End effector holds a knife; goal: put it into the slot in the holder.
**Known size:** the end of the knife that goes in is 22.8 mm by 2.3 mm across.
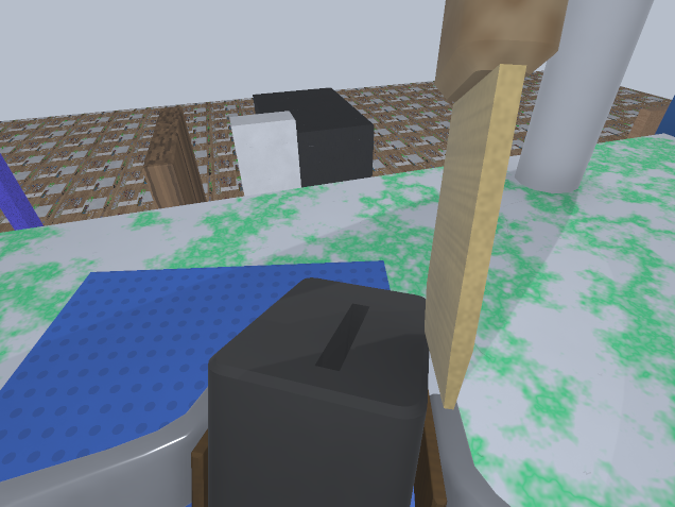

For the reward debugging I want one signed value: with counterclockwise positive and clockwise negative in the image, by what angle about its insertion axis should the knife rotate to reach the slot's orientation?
-8°
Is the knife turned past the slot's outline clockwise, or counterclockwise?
counterclockwise
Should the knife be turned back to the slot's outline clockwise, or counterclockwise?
clockwise
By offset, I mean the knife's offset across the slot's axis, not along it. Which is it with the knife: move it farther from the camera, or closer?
Move it farther from the camera, 6.7 mm.
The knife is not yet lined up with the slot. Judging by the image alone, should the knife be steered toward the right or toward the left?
Toward the left
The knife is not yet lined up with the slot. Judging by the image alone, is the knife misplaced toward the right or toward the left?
Toward the right
